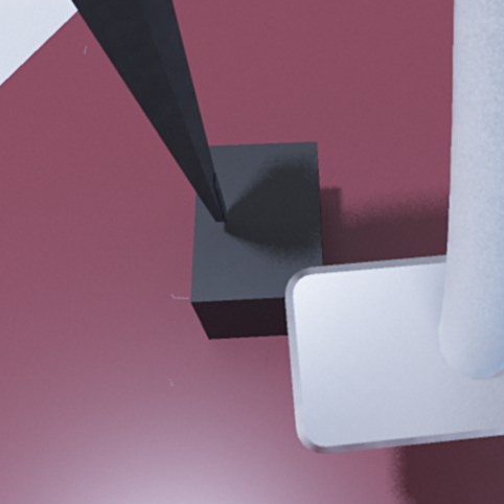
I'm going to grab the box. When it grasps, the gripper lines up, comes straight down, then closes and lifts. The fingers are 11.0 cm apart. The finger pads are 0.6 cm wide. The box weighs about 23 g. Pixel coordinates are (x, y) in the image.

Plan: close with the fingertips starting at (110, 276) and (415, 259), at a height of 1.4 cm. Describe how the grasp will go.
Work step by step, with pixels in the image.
Way in: clear.
The fingers overlap it by 2.0 cm from their tips.
Width at the pads: 4.2 cm
Once gripped, the pads press on it head-on.
Weight: about 23 g
Center of mass: (262, 240), 0.9 cm horizontally from the middle of where it's gripped
The pads can hold that.
Answer: It's held firmly, and lifts cleanly.
